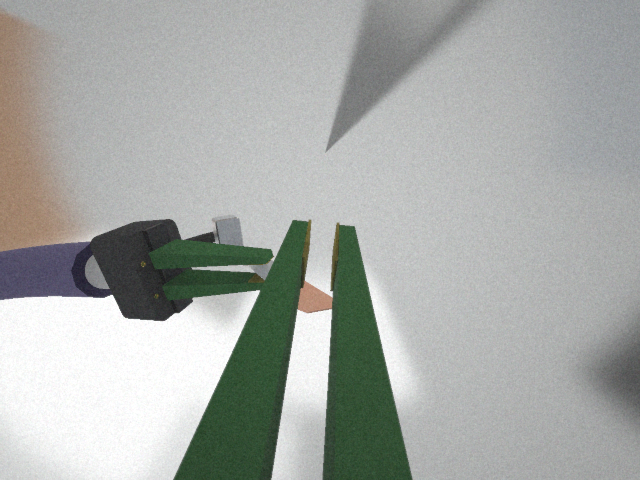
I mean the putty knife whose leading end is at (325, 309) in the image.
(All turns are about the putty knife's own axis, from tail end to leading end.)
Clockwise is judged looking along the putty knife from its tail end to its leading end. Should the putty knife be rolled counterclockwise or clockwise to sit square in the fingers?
Clockwise
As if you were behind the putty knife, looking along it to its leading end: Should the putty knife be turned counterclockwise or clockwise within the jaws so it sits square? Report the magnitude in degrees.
Clockwise, 15.8°
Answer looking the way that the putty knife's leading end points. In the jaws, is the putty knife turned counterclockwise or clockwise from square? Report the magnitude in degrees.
Counterclockwise, 15.8°
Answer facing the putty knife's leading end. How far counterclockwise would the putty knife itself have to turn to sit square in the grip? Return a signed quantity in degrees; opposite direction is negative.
15.8
